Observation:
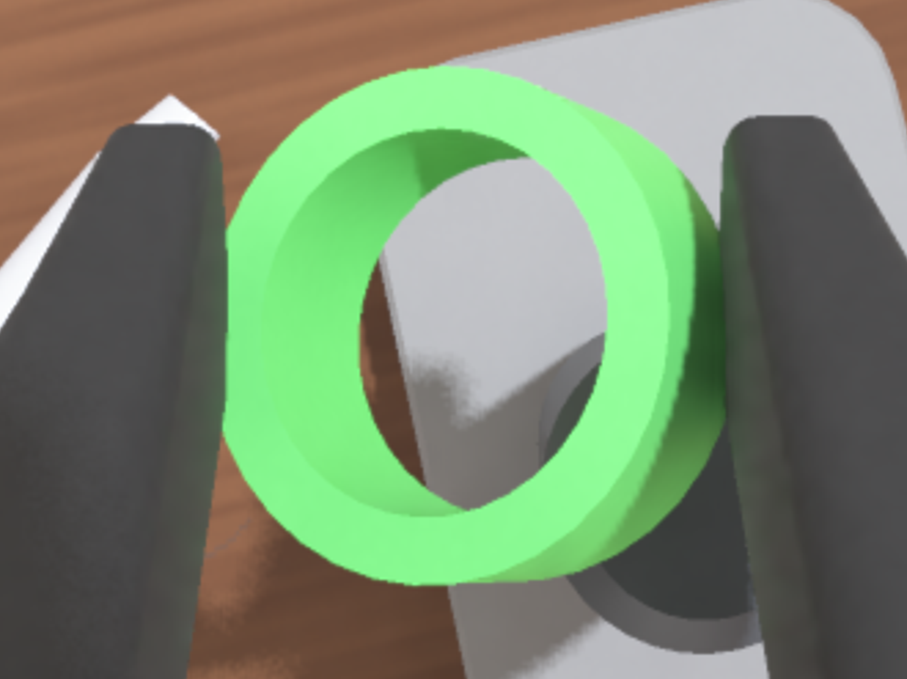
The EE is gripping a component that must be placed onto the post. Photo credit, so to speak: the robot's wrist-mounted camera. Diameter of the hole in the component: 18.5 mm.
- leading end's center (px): (516, 335)
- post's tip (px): (703, 491)
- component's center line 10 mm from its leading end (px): (433, 319)
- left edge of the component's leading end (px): (307, 342)
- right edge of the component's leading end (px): (741, 327)
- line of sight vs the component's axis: 24°
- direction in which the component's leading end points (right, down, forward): [0.39, 0.24, 0.89]
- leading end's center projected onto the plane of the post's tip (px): (517, 334)
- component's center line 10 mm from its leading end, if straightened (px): (515, 337)
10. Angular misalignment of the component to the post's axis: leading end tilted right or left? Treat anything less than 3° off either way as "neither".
right
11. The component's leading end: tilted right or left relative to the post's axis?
right
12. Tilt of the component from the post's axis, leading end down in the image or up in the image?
down
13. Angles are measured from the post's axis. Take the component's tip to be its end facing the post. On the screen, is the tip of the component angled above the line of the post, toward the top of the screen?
No
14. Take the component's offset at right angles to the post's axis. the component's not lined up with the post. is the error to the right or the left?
to the left
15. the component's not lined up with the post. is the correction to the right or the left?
to the right
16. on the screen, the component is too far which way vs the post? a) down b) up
b
